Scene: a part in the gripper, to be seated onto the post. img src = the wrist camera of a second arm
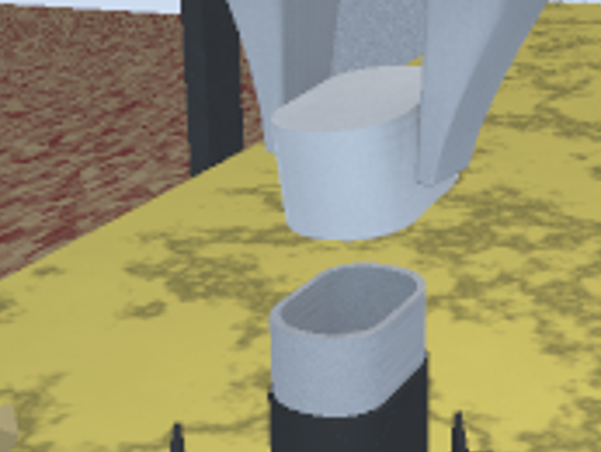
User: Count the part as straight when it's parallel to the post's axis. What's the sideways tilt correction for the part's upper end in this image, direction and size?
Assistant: Right, 6.2°
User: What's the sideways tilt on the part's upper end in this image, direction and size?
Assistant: Left, 6.2°
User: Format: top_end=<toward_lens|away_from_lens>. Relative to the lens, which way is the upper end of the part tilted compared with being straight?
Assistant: top_end=toward_lens
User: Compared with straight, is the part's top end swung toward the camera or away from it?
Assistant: The top end is swung toward the camera.
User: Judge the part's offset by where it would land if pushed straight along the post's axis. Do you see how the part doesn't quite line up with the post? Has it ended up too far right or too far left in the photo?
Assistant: It's ended up too far right.
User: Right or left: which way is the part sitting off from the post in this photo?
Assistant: right
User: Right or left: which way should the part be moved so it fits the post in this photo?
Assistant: left
